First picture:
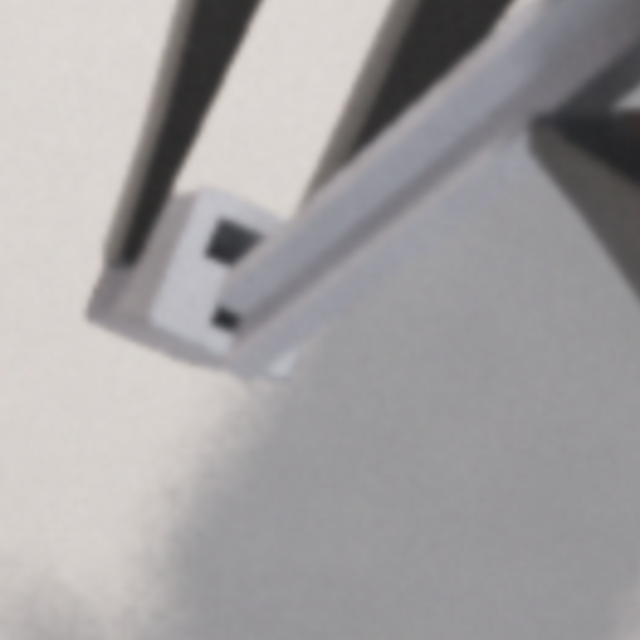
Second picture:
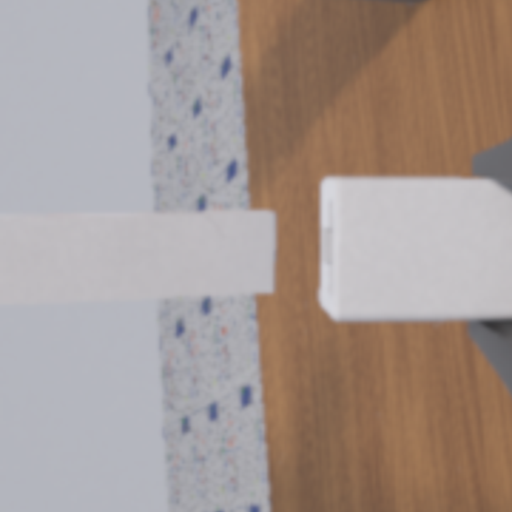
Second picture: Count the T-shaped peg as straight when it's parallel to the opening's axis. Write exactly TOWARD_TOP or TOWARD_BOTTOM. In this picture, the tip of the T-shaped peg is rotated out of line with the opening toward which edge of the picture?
TOWARD_TOP
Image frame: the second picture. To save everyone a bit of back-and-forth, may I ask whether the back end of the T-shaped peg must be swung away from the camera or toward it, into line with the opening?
Away
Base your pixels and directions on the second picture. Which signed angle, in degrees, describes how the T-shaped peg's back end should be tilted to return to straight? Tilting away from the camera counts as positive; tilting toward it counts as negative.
+20°
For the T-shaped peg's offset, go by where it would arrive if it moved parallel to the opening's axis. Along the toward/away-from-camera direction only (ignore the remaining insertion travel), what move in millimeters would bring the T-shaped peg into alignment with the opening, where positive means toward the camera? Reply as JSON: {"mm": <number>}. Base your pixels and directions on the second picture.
{"mm": 5.0}
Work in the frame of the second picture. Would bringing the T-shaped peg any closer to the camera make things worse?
No
